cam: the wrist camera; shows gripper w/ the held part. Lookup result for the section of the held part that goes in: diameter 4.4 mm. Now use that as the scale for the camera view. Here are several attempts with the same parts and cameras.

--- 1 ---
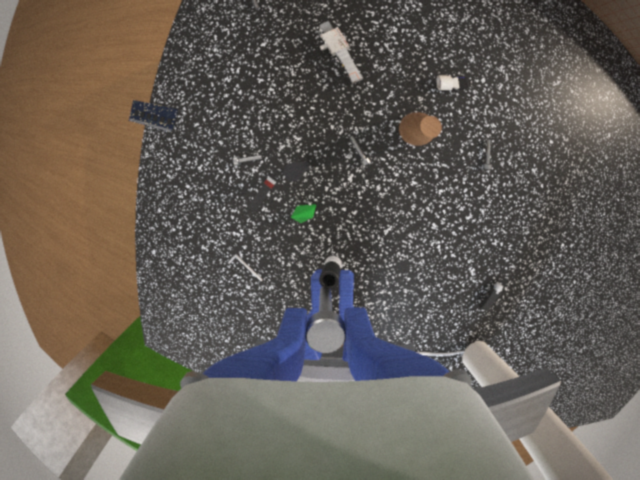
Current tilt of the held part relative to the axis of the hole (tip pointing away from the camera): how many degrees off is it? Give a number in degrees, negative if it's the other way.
3

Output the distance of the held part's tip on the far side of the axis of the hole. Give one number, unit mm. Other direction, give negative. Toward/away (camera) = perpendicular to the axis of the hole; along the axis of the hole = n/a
4.3

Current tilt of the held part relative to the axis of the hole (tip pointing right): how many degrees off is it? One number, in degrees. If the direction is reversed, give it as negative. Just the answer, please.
-6
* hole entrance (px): (328, 280)
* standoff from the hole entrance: 0.8 mm

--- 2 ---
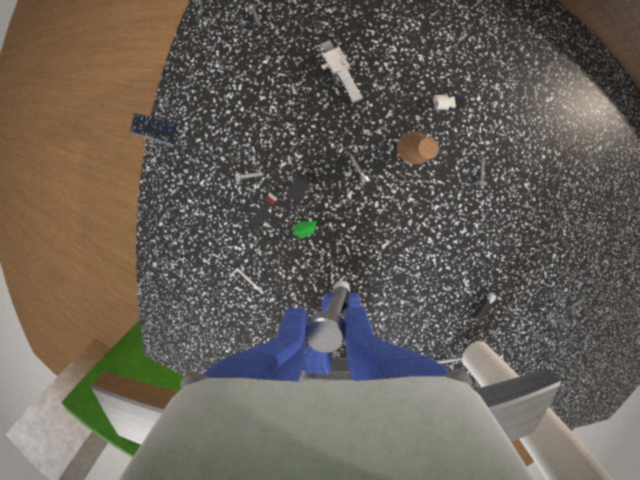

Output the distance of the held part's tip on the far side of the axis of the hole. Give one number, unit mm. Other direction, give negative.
-10.6

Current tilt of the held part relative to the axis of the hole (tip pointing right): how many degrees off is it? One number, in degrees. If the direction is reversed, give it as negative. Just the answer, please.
6
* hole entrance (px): (340, 305)
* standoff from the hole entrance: 9.4 mm

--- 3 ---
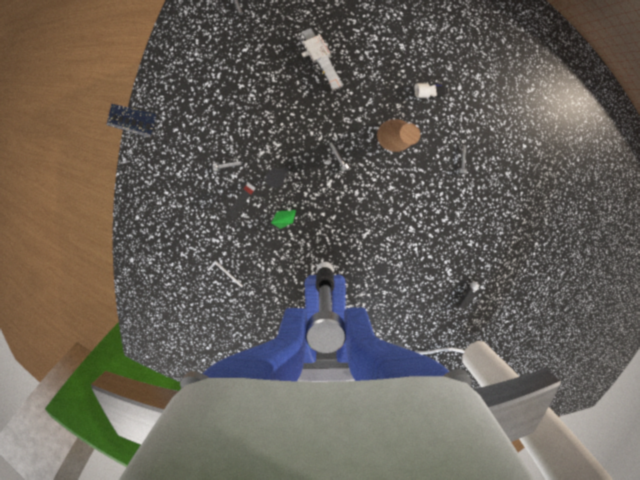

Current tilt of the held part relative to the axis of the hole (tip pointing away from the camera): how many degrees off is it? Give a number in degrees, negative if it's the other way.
0

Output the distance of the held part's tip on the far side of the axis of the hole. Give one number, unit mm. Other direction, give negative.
0.2

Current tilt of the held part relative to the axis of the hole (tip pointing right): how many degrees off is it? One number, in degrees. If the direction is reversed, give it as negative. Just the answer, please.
0
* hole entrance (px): (325, 285)
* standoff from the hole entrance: 4.5 mm

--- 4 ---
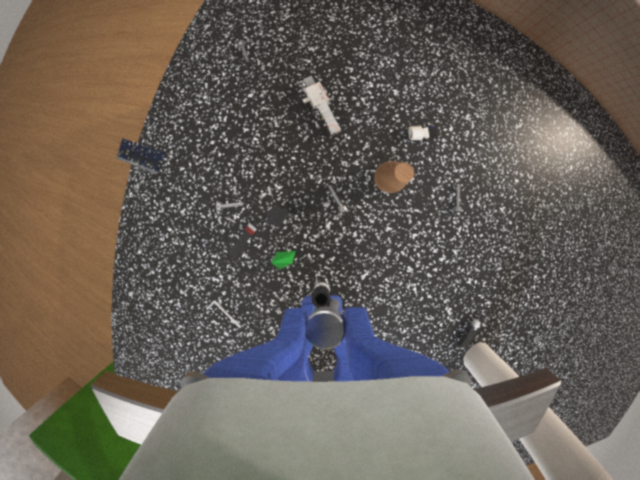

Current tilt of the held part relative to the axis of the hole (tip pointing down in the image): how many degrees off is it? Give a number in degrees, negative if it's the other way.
1

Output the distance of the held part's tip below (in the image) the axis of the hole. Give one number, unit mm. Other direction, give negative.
0.6

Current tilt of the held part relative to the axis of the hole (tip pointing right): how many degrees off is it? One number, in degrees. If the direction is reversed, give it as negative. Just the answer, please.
6
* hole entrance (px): (321, 299)

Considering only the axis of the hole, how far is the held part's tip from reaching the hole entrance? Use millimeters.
Unclear from nearly end-on: about 0 to 12 mm. A side view would help.

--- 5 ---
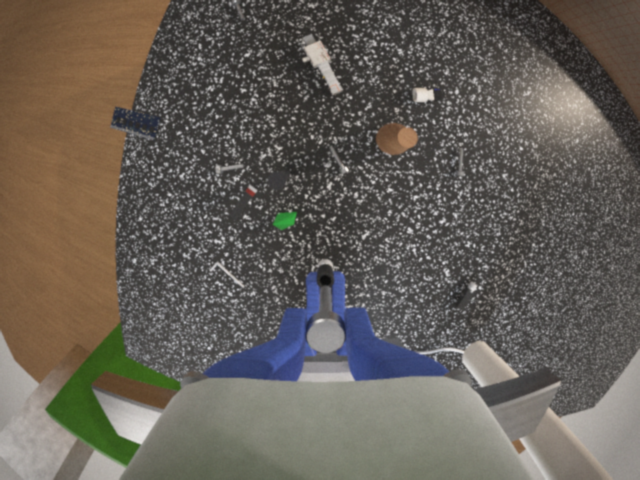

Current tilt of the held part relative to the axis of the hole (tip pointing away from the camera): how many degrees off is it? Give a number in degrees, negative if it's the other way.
0

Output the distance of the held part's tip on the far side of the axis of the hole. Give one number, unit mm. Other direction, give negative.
0.0

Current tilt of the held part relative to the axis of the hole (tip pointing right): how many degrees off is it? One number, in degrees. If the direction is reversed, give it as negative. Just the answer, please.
0
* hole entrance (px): (325, 280)
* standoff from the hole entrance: 11.8 mm

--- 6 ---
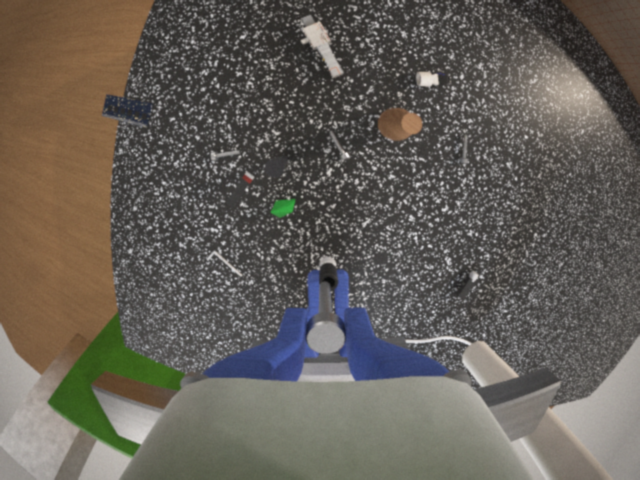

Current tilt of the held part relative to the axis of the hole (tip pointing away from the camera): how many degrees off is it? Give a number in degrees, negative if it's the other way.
0

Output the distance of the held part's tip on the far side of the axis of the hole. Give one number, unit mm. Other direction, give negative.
-0.1

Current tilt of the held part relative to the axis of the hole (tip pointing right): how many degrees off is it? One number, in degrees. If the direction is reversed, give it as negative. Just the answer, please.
0
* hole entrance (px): (328, 282)
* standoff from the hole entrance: 4.0 mm

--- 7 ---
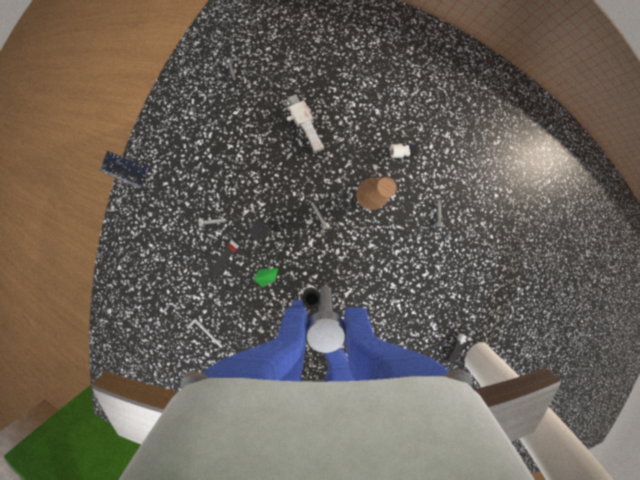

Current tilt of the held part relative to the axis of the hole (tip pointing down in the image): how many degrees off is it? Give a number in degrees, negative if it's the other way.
-17

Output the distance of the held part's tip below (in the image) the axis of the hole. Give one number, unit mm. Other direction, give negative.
-3.5

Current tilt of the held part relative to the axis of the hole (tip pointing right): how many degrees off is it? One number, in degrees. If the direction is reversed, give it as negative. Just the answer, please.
4
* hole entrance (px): (311, 299)

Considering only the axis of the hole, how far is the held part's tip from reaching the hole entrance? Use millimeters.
Unclear from nearly end-on: about 0 to 9 mm. A side view would help.

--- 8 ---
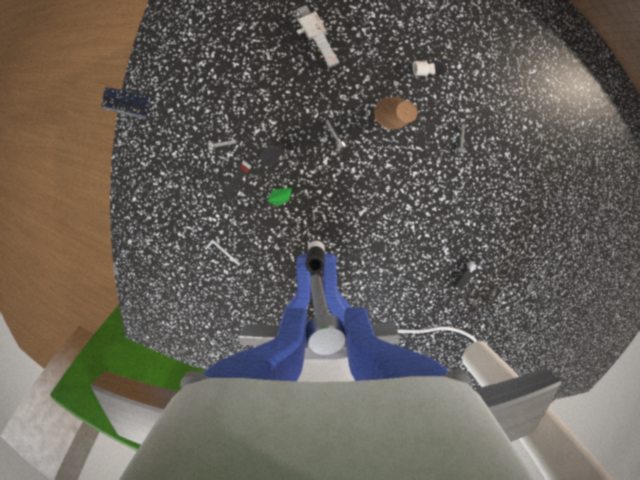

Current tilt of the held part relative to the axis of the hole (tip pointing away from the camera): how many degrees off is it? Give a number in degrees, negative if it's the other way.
-5

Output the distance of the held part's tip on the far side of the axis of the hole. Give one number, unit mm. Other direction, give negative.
2.9

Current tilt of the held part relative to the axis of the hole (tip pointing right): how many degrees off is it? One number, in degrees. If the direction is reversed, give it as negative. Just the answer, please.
-7
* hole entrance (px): (314, 265)
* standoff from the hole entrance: 7.8 mm
